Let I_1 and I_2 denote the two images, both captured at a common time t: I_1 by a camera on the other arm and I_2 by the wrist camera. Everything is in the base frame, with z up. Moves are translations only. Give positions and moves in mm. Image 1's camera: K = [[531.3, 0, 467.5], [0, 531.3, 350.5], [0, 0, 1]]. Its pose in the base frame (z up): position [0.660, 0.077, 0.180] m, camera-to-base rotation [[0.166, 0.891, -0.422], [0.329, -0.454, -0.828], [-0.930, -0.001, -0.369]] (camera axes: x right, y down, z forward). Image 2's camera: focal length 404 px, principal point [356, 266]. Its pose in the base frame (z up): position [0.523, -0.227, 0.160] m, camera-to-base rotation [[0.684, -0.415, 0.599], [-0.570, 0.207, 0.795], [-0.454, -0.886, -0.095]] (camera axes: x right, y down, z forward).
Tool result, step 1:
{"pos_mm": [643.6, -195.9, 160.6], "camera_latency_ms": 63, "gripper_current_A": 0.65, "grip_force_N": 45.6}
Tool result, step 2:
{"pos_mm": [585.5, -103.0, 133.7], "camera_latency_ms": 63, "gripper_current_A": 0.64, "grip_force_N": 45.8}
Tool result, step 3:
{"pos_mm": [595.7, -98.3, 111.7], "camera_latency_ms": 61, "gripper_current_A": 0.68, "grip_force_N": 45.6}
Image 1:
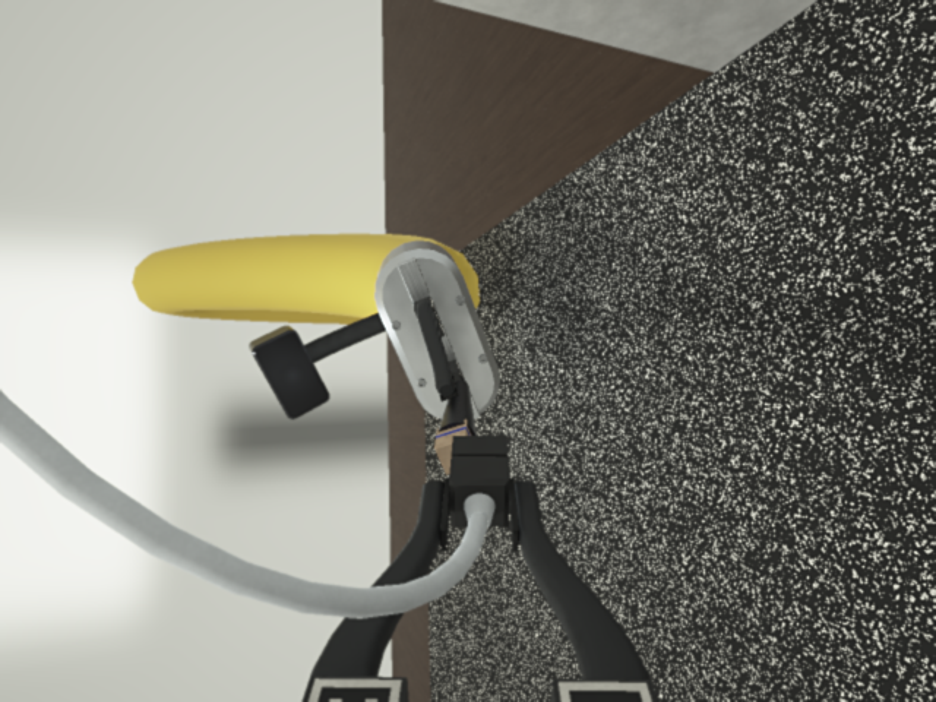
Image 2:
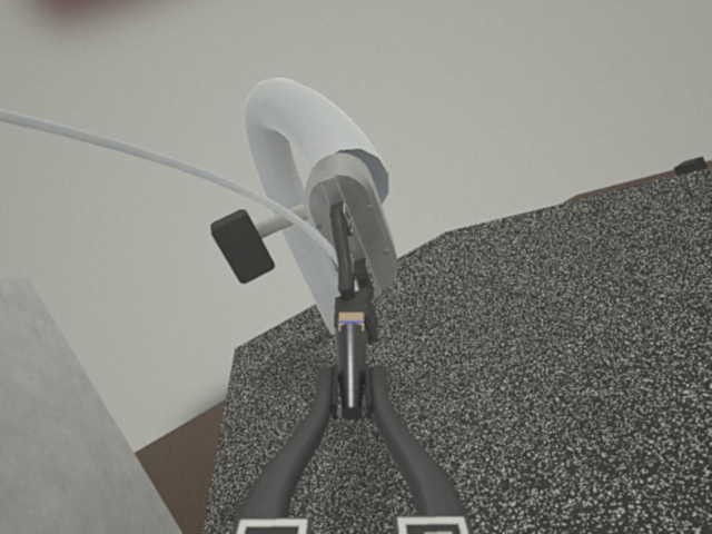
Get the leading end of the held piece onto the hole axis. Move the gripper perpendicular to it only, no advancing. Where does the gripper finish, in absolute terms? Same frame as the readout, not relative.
[596.9, -95.6, 104.9]
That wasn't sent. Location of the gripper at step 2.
[585.5, -103.0, 133.7]
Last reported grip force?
45.6 N
